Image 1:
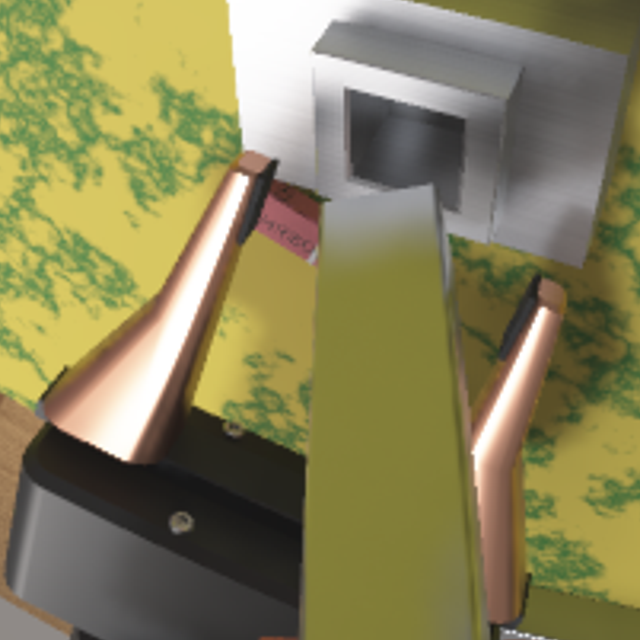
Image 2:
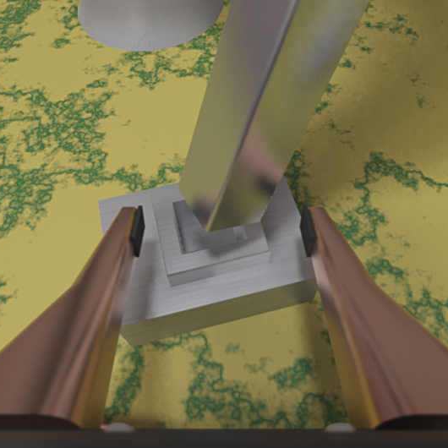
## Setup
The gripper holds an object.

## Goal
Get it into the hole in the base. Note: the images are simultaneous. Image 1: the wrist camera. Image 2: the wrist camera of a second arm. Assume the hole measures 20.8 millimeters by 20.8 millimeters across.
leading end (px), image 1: (388, 241)
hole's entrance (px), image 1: (403, 151)
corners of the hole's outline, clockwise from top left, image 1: (348, 91), (463, 122), (455, 209), (349, 179)
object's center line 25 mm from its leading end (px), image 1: (392, 341)
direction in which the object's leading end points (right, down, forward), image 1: [0.02, -0.61, 0.79]
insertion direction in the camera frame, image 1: [0.39, -0.69, 0.61]
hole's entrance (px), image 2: (207, 218)
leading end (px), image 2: (219, 203)
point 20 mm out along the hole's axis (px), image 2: (203, 185)
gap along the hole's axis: 16.2 mm
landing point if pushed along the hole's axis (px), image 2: (220, 229)
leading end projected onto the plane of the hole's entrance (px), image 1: (421, 179)
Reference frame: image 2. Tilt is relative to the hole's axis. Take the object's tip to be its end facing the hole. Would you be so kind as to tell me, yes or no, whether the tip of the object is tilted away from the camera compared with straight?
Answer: No
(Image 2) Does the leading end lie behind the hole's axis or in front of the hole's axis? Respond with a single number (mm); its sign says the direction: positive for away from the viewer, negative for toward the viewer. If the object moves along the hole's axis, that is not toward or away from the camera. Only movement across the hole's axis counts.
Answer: -4.7
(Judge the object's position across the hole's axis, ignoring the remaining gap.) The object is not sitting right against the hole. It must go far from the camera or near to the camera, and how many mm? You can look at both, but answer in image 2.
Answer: Far from the camera, by 4.7 mm.
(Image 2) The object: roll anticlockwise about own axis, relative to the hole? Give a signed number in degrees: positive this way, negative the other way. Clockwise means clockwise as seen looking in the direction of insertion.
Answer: 13
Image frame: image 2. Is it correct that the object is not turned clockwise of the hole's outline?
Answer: Yes
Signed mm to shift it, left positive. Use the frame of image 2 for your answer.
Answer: 4.3 mm
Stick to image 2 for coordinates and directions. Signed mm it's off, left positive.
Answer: -4.3 mm
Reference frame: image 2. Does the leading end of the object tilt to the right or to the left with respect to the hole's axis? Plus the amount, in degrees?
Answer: 20° left
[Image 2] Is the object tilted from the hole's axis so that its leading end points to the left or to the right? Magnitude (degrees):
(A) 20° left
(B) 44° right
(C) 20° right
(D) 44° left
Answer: A
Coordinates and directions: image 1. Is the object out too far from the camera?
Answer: Yes
